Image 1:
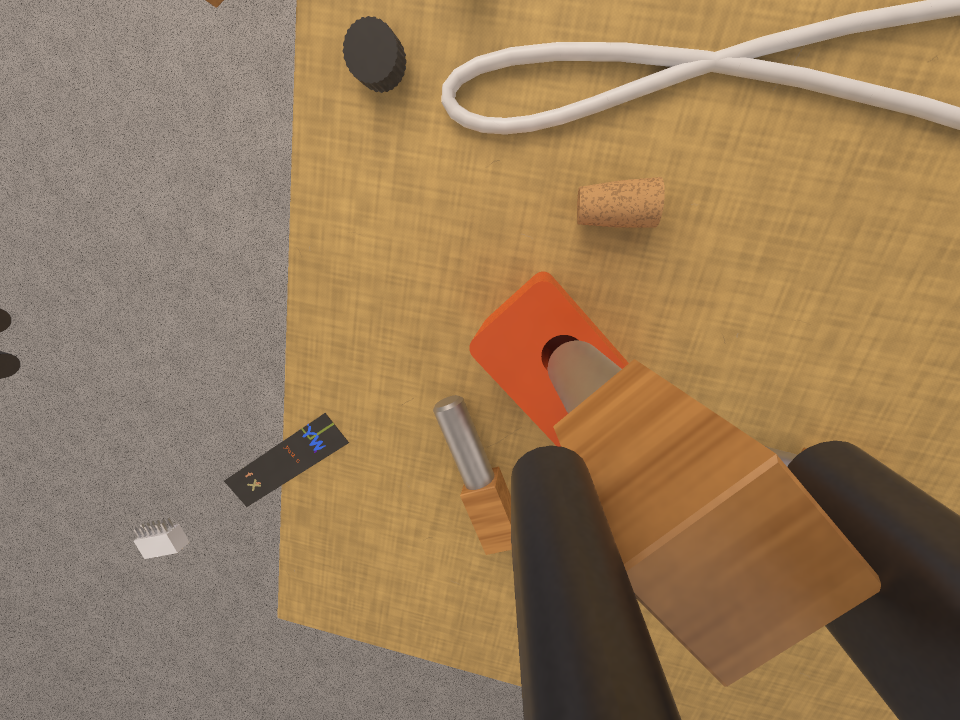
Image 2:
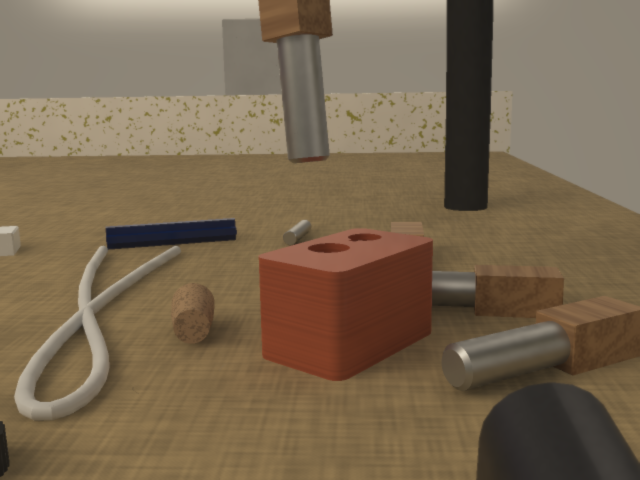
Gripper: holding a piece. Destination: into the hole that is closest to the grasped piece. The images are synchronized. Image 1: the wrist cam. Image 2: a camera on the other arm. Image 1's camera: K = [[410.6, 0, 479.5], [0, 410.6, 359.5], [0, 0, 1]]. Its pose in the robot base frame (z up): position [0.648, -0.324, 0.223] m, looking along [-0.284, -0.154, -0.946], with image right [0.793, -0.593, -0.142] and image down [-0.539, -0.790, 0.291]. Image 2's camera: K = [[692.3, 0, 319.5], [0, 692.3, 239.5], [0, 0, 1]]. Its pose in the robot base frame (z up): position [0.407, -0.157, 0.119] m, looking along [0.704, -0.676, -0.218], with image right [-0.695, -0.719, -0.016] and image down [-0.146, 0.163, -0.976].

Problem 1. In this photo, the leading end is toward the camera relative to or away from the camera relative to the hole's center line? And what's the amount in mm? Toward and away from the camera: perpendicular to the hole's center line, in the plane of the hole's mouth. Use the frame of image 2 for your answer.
Away, 0.2 mm
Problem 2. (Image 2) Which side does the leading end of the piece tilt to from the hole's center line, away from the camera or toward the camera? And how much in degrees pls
Toward, 6.6 degrees
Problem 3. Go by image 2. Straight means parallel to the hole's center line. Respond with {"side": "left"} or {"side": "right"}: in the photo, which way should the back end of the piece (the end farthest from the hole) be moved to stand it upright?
{"side": "right"}
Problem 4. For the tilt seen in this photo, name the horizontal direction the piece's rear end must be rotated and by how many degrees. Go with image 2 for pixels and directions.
Right, 4.3°
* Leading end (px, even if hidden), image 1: (574, 366)
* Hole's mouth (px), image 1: (563, 356)
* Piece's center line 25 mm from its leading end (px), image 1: (592, 388)
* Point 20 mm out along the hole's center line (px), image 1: (566, 370)
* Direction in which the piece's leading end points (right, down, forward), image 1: [0.02, -0.23, 0.97]
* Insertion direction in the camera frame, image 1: [0.14, -0.29, 0.95]
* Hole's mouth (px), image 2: (328, 247)
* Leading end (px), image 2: (309, 161)
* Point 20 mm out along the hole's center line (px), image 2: (328, 204)
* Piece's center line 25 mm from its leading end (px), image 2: (303, 105)
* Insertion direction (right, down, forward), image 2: [0.02, 0.98, 0.22]
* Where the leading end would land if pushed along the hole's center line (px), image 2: (311, 248)
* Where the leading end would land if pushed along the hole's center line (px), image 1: (567, 338)
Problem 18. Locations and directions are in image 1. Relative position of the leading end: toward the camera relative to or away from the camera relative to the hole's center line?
Toward
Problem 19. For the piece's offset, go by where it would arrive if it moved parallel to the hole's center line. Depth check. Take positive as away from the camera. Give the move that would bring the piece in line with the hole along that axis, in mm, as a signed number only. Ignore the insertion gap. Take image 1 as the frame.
+7.5
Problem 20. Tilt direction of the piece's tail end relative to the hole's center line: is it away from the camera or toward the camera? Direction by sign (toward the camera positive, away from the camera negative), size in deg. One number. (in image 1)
1.6
